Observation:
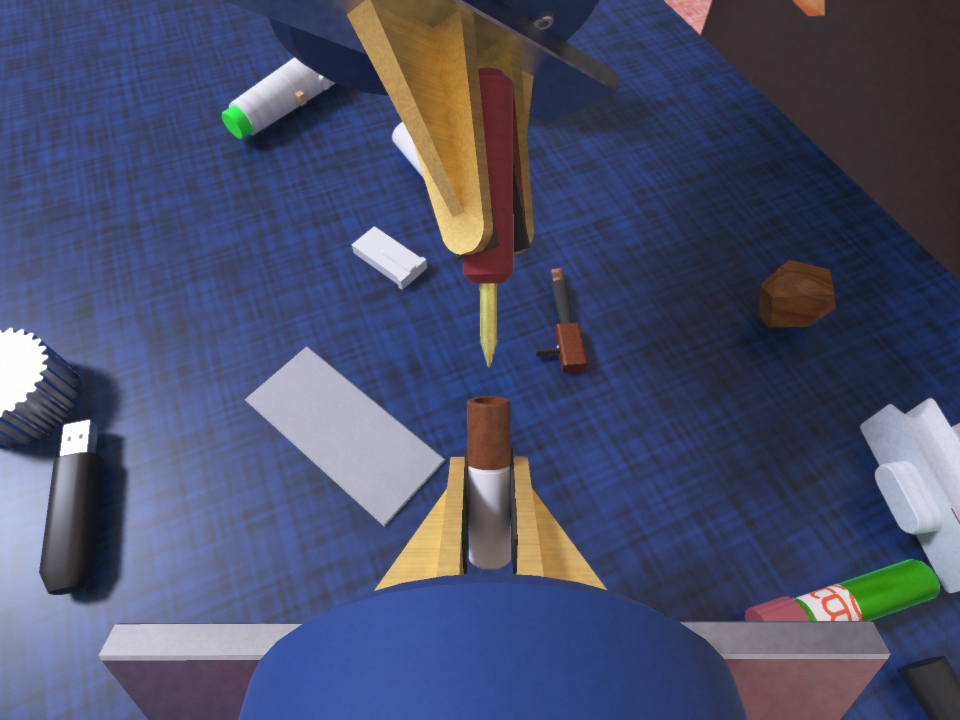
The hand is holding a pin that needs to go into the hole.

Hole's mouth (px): (488,400)
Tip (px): (489,367)
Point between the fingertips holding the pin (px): (493,253)
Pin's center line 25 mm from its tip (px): (488,254)
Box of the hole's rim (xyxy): [474, 397, 502, 403]
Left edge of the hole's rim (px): (474,400)
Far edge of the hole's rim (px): (488,397)
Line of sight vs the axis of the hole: 77.6°
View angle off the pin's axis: 80.8°
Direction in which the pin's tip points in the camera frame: [0.01, 0.99, 0.15]
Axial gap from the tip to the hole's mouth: 6.4 mm
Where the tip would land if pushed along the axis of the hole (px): (489,394)
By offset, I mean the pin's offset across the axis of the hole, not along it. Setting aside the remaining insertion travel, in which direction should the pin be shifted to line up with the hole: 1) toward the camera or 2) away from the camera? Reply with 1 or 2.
1
